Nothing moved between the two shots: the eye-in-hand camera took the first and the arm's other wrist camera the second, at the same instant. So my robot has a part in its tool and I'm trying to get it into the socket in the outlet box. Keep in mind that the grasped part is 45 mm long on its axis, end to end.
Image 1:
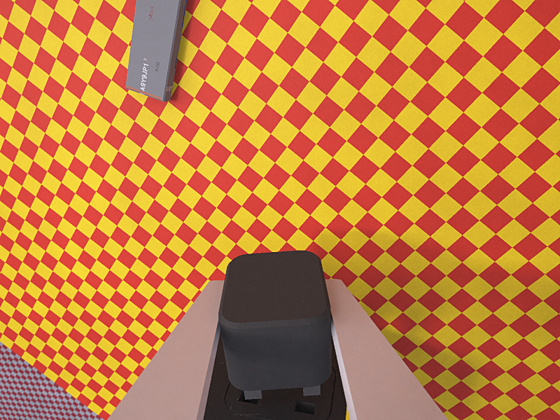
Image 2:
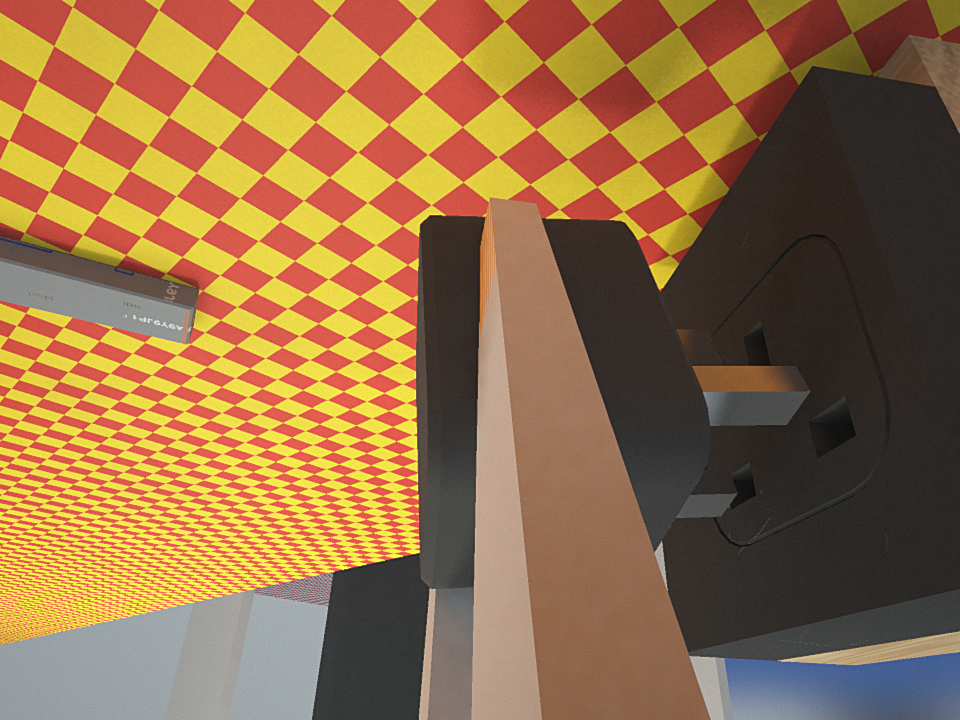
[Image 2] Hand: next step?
Tilt the part's rear end 6.0° toward the top of the picture, pivoting on its tip. Roll it 13.7° clockwise, as seen from its rear end. Then slide it straight in.
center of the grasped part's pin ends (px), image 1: [282, 373]
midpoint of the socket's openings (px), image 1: [282, 384]
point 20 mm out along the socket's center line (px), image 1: [282, 343]
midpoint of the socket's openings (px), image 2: [767, 398]
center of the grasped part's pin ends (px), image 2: [732, 394]
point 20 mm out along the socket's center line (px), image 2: [634, 384]
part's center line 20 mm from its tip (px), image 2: [597, 395]
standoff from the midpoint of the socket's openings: 5.3 mm
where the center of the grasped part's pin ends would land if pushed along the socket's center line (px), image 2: [767, 398]
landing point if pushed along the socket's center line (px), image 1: [282, 383]
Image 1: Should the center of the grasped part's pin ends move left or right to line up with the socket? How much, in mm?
0.0 mm
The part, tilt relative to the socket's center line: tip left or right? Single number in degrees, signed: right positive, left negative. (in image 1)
3.6
